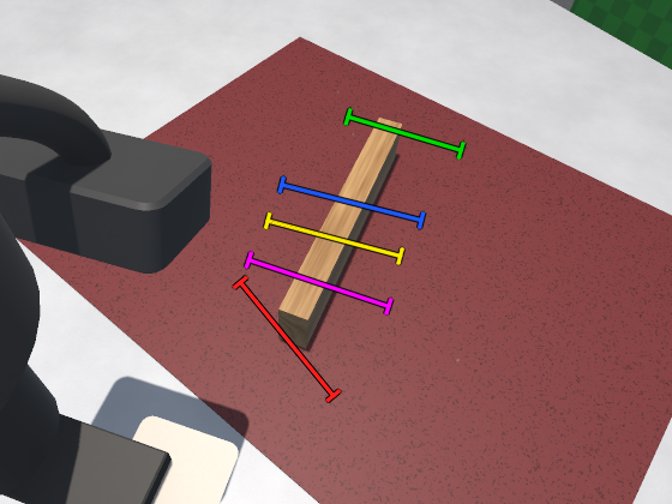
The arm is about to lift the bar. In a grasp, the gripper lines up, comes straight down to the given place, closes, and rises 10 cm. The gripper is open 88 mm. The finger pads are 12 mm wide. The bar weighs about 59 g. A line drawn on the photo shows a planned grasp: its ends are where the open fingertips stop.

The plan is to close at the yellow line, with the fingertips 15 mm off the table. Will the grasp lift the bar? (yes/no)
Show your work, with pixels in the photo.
Open fingertips: (267, 220) and (400, 256)
Way in: clear.
The fingers overlap it by 17 mm from their tips.
Width at the pads: 18 mm
Once gripped, the pads press on it head-on.
Weight: about 59 g
Center of mass: (346, 220), 16 mm horizontally from the middle of where it's gripped
The pads can hold that.
Answer: yes
